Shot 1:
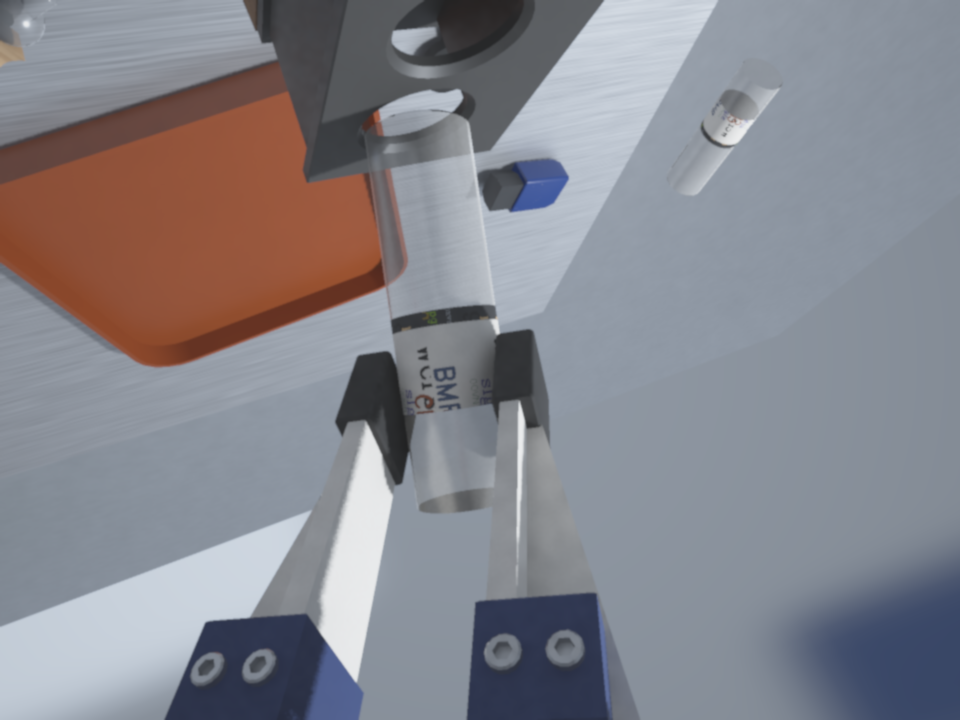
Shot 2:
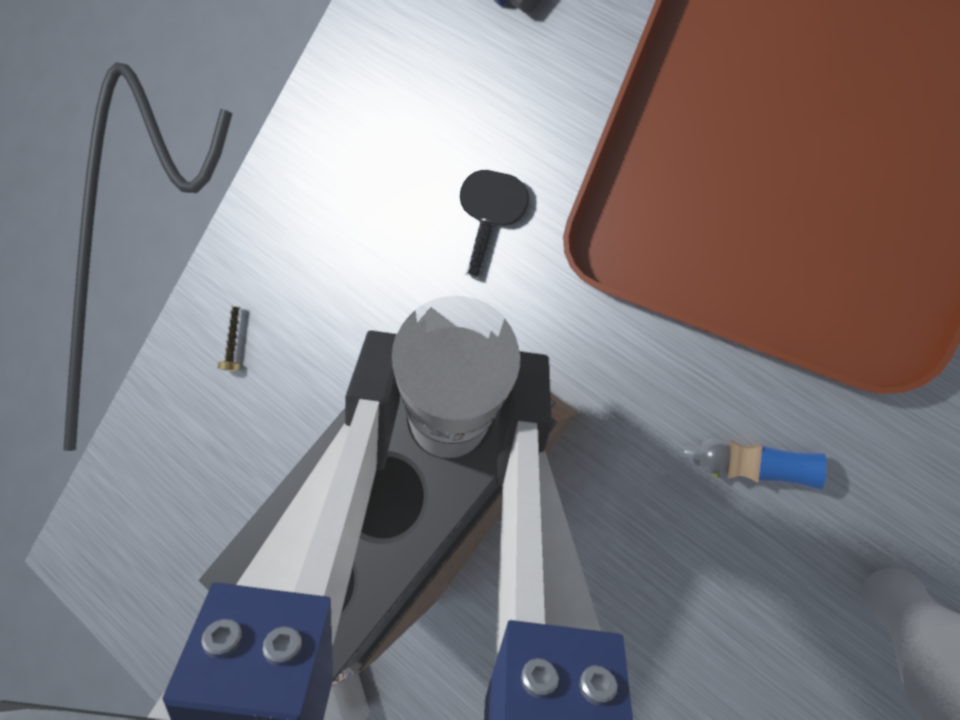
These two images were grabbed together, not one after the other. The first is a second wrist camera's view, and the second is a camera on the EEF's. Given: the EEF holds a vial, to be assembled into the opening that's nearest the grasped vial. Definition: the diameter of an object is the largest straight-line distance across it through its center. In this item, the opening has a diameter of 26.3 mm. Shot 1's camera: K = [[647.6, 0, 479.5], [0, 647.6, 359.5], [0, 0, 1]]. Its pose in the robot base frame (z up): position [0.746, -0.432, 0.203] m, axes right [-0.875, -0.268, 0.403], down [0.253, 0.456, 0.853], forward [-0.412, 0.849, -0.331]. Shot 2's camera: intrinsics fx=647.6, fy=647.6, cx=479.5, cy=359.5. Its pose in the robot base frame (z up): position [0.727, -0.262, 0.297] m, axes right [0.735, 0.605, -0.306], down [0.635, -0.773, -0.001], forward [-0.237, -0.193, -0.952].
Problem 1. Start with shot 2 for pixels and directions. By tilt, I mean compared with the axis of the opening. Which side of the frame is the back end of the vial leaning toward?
Right
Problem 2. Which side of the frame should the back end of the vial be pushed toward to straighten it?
Left
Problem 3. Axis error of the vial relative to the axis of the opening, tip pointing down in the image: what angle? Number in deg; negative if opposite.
-1
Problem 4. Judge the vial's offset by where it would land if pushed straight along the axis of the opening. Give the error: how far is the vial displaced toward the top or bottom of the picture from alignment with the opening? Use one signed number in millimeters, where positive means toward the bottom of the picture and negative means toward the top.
+2.0 mm
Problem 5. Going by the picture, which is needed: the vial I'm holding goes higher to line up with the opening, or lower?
higher
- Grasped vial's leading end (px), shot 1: [416, 129]
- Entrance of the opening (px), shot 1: [416, 123]
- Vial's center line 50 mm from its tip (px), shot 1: [446, 339]
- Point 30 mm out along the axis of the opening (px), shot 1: [456, 241]
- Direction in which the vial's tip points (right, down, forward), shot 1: [-0.14, -0.99, 0.01]
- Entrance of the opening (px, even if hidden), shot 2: [450, 414]
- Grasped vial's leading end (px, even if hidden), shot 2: [449, 419]
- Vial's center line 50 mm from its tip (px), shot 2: [452, 391]
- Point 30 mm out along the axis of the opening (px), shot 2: [433, 397]
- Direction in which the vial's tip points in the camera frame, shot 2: [-0.06, 0.23, 0.97]
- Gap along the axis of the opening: 2.2 mm
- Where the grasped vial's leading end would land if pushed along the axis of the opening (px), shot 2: [450, 420]
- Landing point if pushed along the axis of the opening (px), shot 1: [413, 120]
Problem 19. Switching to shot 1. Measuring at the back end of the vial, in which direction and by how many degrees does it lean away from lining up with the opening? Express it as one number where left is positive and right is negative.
+10°
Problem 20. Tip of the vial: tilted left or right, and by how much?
Right by 10°
